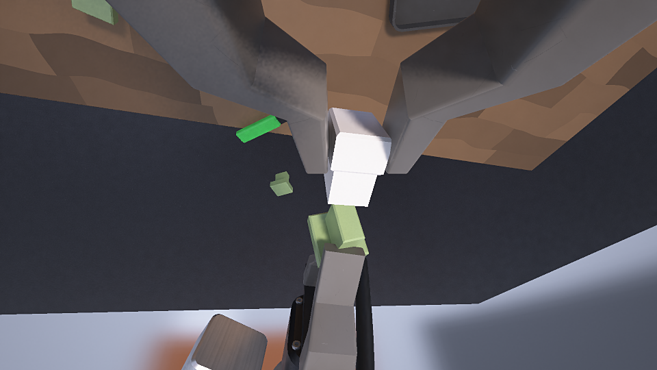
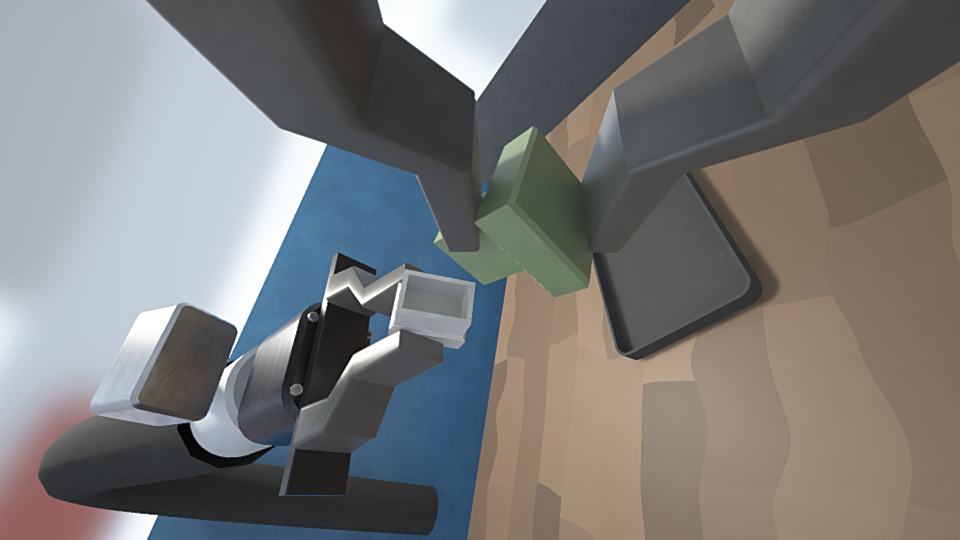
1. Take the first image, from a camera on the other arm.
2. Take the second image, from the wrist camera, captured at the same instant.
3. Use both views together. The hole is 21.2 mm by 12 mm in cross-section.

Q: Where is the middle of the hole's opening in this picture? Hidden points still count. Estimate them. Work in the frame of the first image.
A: (343, 186)

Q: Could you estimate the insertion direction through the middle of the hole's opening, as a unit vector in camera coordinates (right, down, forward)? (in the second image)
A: [-0.25, 0.42, 0.87]

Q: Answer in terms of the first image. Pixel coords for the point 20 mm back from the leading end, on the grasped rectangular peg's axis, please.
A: (340, 231)

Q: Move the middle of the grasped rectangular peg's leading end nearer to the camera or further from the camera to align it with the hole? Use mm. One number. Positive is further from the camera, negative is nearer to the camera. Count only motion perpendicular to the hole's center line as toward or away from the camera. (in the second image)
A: -7

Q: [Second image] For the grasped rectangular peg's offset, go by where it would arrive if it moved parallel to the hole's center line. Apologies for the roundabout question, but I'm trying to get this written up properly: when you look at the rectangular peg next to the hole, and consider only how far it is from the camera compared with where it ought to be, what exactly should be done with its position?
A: Move it closer to the camera

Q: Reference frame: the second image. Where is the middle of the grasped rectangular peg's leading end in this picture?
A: (463, 251)

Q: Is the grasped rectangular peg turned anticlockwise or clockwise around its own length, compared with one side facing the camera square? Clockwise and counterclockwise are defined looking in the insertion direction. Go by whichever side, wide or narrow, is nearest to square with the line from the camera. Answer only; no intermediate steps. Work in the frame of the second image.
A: Anticlockwise

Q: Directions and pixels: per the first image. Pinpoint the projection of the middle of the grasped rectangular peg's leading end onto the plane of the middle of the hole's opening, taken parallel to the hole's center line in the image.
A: (357, 183)

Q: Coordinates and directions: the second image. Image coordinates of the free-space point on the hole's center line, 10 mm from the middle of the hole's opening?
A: (442, 284)

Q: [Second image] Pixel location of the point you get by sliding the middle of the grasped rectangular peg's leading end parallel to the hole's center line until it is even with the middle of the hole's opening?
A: (450, 280)

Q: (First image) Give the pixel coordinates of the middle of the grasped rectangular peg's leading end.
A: (348, 219)

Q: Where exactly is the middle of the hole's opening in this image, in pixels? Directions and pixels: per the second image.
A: (437, 296)

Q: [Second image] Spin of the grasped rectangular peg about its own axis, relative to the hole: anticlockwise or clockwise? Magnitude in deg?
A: Clockwise, 14°

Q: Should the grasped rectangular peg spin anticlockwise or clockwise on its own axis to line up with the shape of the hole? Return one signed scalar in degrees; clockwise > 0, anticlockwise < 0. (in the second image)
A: -14

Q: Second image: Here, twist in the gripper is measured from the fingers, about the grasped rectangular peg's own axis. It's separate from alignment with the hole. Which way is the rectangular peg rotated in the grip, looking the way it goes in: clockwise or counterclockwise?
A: clockwise

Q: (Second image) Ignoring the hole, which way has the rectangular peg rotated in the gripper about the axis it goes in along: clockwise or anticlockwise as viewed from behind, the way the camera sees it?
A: clockwise

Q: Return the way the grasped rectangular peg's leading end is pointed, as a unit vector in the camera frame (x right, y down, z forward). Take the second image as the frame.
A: [-0.69, 0.28, 0.67]

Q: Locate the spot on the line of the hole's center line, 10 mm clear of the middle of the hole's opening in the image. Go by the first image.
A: (339, 205)

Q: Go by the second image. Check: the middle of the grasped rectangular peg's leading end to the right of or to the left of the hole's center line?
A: Right

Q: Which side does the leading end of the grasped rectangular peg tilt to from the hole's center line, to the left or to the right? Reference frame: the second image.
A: Left

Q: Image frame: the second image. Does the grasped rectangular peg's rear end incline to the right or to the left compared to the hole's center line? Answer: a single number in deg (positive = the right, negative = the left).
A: 28

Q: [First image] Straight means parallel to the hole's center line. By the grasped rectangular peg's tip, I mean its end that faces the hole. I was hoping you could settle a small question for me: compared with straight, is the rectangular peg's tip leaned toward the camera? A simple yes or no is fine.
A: Yes

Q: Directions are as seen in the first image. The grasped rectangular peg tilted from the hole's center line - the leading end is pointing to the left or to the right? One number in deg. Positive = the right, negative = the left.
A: 7

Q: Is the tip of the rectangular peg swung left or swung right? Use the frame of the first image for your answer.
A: It's swung right.
